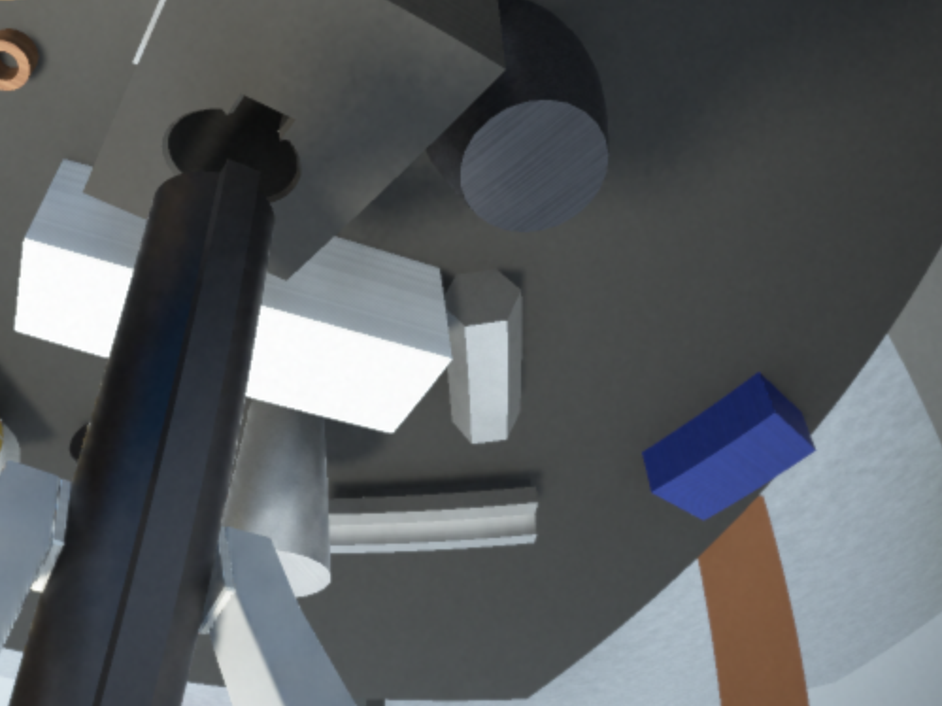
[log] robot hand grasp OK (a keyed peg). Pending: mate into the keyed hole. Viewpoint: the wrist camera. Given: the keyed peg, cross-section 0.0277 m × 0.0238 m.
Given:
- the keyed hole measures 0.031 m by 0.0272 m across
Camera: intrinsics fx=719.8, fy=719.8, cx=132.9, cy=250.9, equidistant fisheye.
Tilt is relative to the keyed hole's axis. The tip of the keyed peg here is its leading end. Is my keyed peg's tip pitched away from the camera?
Yes.
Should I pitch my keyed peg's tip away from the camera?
No.
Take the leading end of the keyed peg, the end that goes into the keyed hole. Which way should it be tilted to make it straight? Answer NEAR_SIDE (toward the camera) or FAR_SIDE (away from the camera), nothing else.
NEAR_SIDE
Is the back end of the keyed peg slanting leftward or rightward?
It slants rightward.
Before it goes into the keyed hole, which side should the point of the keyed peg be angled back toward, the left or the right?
It should be angled back toward the right.
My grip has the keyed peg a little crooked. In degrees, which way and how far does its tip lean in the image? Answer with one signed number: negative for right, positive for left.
3.3°
